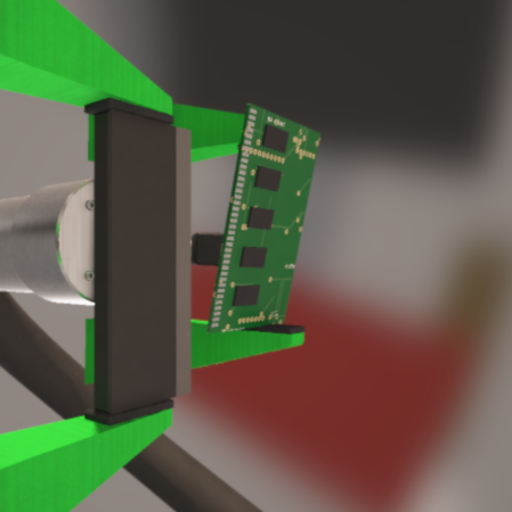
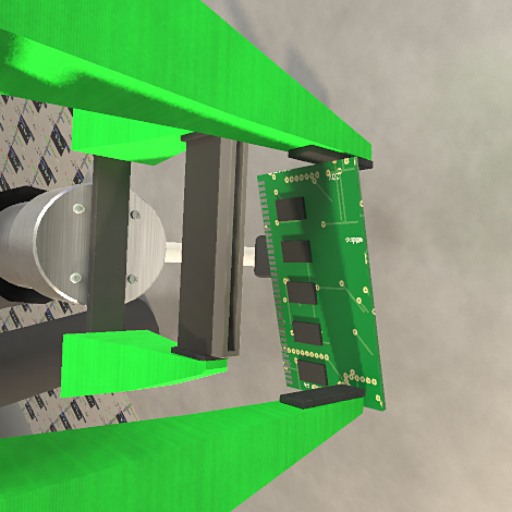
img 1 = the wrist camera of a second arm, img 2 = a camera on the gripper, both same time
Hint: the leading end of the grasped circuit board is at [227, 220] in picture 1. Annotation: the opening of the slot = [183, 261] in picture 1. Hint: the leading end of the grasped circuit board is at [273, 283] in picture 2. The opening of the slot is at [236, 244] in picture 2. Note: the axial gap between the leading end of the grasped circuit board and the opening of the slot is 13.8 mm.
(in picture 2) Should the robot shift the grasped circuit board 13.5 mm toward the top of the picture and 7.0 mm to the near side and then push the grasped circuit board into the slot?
No. Roll the grasped circuit board 12° clockwise, as seen from its back end. Then make that move, and slide it straight in.
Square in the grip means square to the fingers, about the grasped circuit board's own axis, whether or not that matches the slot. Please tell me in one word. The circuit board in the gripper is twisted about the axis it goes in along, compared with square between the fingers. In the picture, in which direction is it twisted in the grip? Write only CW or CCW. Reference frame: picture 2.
CCW
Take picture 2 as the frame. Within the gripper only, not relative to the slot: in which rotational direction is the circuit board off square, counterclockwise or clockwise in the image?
Counterclockwise
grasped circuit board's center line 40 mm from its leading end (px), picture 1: [289, 228]
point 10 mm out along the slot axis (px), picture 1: [203, 261]
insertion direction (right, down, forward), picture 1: [-0.66, 0.00, -0.75]
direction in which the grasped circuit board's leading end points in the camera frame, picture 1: [-0.63, -0.02, -0.77]
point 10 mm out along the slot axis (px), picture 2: [252, 244]
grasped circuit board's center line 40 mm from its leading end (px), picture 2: [350, 287]
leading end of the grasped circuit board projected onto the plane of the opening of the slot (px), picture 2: [250, 281]
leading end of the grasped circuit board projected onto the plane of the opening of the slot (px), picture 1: [199, 218]
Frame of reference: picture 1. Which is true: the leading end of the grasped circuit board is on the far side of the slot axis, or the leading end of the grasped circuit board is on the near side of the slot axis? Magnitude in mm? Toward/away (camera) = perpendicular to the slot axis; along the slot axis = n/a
near side, 6.3 mm
